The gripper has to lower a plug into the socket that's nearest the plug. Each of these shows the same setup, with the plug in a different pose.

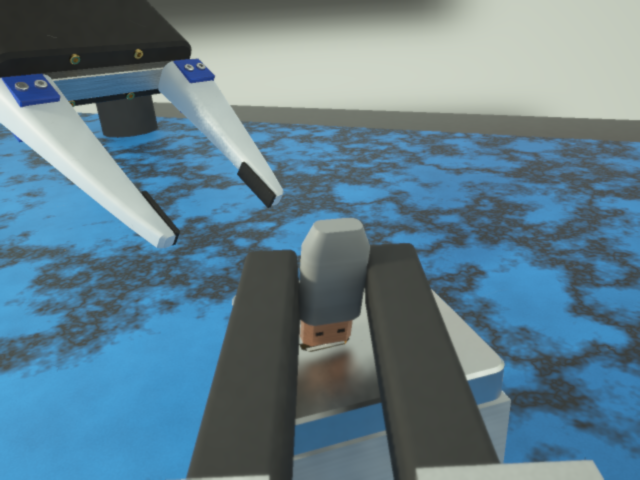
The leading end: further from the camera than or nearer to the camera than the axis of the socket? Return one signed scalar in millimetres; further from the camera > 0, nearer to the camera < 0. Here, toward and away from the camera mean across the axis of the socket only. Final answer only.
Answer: -2
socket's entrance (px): [325, 343]
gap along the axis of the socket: 3 mm

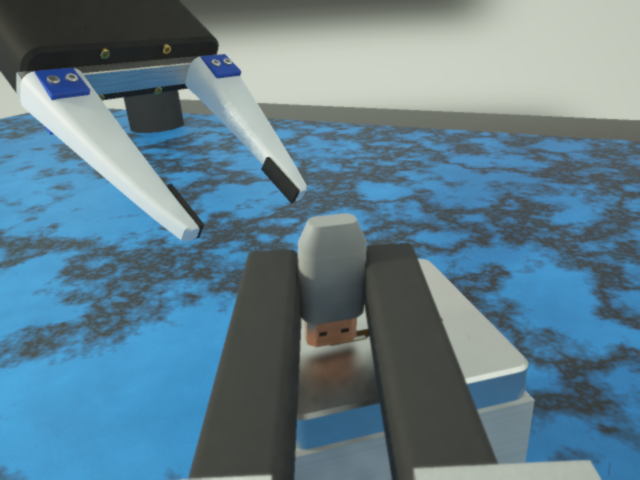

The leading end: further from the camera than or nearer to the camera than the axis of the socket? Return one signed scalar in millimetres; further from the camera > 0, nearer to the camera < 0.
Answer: -4
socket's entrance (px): [346, 337]
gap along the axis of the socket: 2 mm

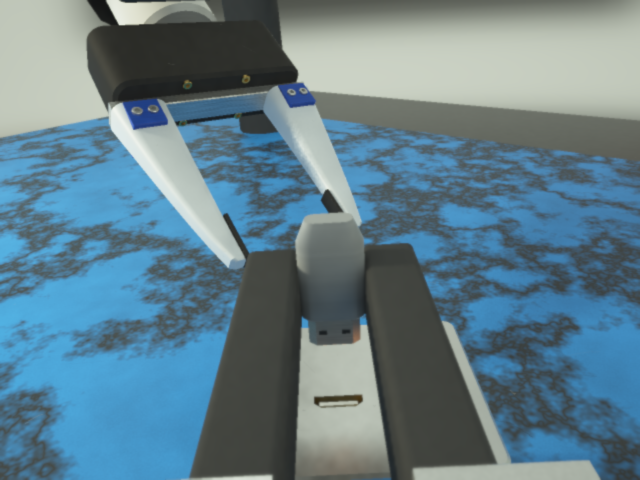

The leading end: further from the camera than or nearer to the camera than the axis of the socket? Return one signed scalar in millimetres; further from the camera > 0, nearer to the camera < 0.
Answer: 0
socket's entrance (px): [338, 401]
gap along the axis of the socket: 21 mm

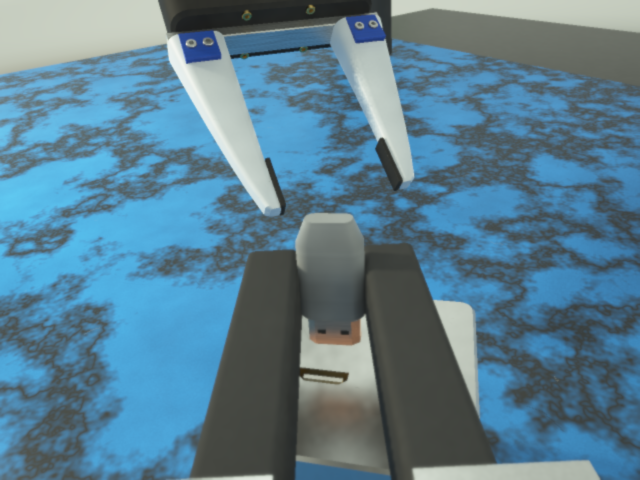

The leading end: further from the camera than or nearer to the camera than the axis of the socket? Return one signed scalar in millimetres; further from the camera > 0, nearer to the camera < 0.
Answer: 2
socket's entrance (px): [322, 376]
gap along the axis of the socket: 11 mm
